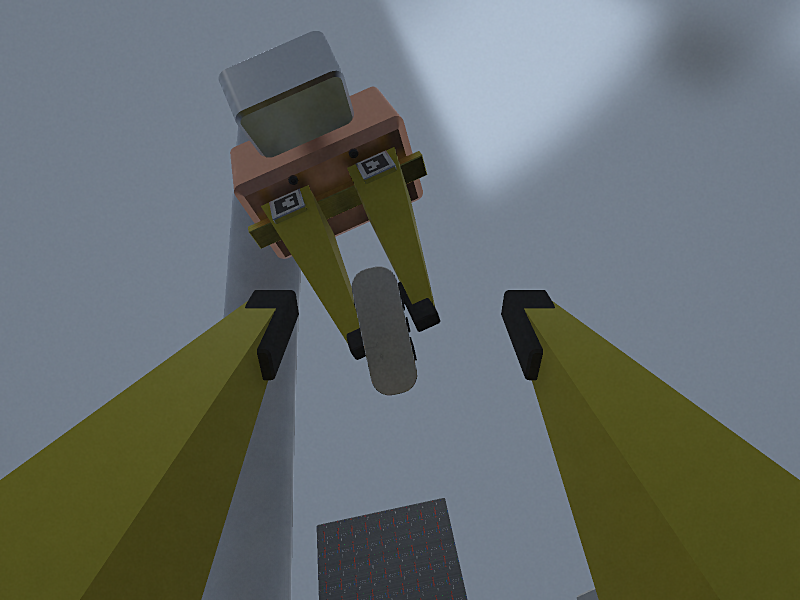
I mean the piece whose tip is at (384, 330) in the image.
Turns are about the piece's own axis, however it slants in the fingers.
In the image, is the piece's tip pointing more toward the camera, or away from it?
Toward

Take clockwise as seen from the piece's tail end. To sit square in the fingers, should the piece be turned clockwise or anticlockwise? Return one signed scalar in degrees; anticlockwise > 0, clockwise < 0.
-12

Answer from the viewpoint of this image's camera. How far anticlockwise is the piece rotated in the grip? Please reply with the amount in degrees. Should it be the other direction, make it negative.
-12

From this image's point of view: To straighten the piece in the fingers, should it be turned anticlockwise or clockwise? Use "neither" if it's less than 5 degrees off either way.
Anticlockwise
